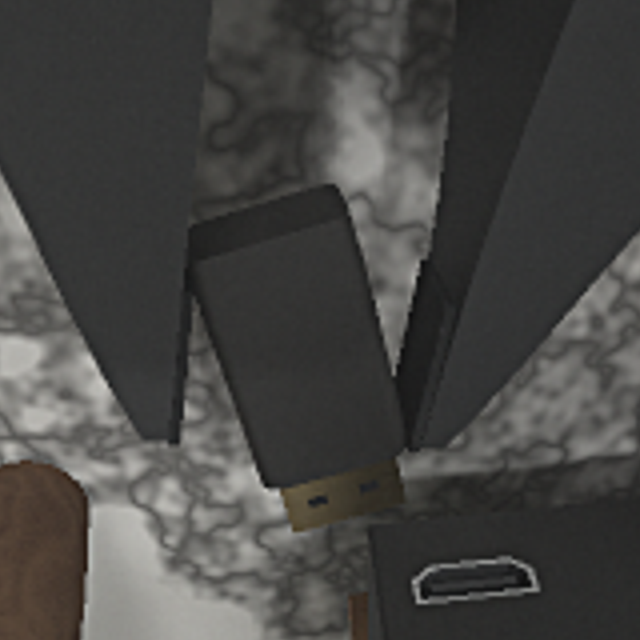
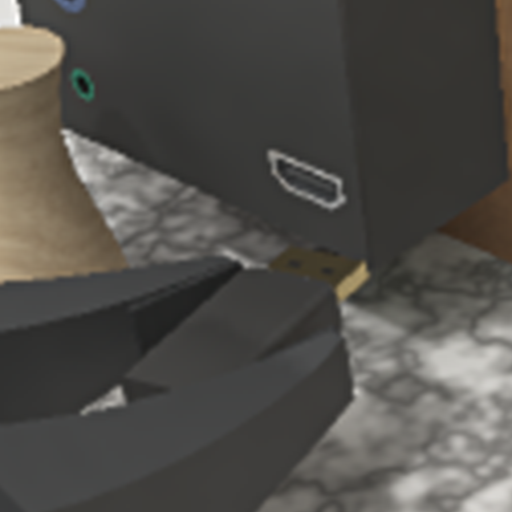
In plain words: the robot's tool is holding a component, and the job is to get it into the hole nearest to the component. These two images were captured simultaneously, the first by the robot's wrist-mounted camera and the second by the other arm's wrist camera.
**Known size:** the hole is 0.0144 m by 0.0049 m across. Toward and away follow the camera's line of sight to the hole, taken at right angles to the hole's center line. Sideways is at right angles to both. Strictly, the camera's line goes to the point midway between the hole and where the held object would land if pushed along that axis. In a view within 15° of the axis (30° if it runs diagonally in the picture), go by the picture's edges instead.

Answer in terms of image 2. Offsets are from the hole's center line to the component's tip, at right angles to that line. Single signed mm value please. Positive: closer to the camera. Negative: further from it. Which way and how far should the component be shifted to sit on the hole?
-9.8
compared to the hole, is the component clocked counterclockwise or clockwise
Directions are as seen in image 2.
counterclockwise
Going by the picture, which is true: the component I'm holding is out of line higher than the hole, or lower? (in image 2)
lower
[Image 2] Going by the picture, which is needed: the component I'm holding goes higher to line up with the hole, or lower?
higher
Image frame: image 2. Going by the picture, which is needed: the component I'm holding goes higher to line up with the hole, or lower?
higher
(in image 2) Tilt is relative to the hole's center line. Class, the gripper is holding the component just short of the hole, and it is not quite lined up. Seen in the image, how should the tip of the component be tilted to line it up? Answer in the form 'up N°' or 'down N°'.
down 7°
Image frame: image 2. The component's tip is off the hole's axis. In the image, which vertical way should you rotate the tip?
Down
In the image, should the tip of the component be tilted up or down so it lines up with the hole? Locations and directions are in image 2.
down
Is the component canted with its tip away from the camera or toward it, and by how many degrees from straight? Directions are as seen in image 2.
Tip away from the camera, 7°
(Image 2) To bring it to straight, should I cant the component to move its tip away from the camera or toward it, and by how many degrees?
Tip toward the camera, 7°
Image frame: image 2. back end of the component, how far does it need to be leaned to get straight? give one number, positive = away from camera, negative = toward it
+7°
